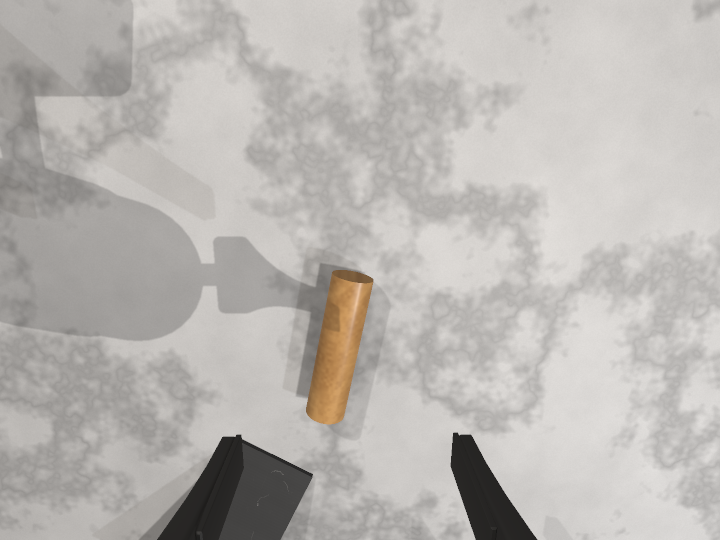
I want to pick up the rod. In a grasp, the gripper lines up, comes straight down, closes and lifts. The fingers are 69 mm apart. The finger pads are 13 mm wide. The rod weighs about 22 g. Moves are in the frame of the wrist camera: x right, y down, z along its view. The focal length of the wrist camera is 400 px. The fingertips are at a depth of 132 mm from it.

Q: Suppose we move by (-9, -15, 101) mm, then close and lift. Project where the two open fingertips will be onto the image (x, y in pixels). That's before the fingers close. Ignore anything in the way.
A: (278, 346) and (396, 345)

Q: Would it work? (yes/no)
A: yes
